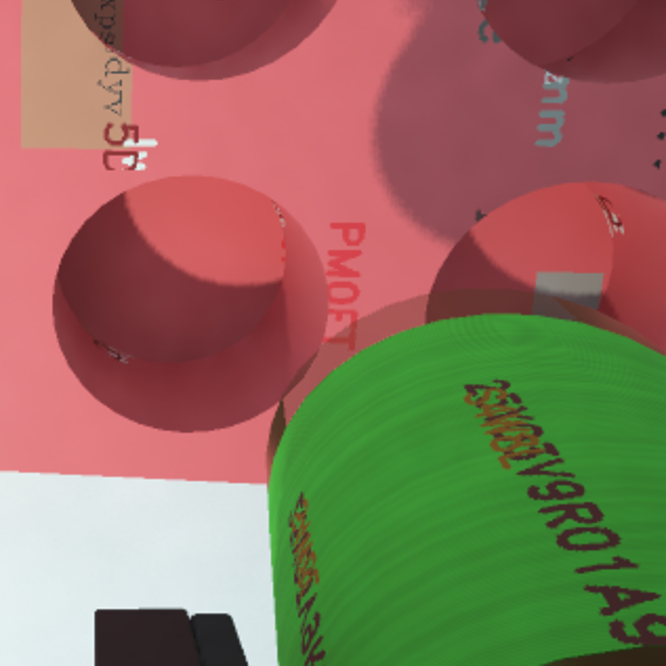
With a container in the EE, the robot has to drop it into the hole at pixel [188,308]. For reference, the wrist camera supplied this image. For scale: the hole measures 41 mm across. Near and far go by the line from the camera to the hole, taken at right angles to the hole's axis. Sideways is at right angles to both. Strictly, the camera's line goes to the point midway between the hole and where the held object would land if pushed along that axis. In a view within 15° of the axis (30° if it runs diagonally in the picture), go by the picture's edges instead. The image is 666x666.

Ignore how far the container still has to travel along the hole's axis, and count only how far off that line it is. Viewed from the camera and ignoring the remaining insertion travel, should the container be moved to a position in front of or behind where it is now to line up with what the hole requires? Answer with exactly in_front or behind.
in_front

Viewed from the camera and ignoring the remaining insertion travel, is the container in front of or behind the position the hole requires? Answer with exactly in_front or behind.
behind

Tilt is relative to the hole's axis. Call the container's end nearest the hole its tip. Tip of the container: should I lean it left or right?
Left.

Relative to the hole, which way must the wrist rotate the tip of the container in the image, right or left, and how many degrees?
Left, 9.1 degrees

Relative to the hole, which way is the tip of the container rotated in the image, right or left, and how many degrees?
Right, 9.1 degrees

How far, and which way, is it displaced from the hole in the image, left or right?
18.6 mm right

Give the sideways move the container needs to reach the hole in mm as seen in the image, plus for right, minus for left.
-18.6 mm

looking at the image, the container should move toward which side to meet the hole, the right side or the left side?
the left side
